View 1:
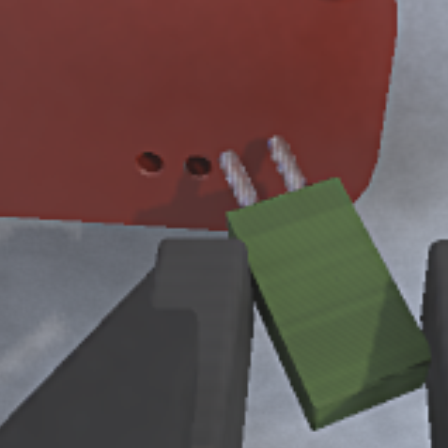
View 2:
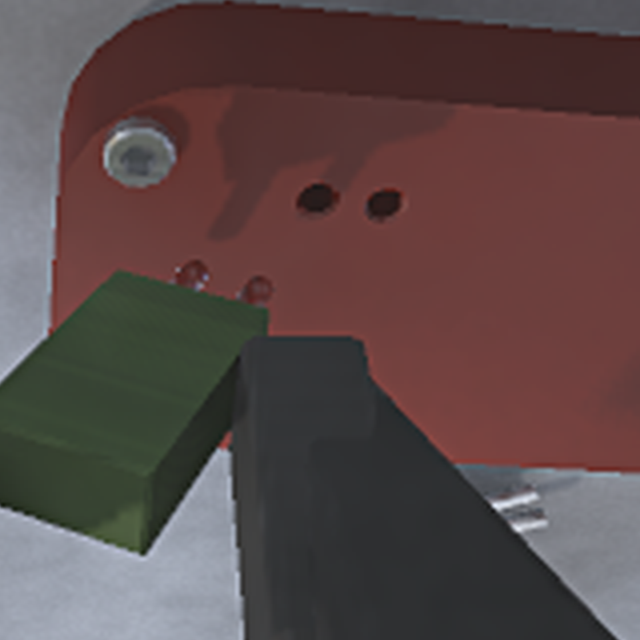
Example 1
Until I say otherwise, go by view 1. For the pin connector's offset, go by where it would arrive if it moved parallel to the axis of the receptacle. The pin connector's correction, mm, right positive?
-7.5 mm
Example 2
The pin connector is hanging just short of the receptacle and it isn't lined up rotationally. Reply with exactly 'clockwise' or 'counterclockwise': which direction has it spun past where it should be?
counterclockwise
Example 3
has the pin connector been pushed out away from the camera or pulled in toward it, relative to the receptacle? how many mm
pulled in toward the camera, 6.7 mm
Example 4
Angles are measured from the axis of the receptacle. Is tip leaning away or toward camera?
toward
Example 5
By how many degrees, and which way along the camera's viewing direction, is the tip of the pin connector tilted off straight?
9° toward the camera
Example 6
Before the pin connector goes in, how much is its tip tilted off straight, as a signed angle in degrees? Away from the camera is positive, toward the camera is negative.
-9°
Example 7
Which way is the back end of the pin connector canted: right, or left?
It's canted right.
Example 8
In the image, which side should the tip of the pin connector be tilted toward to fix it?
Right
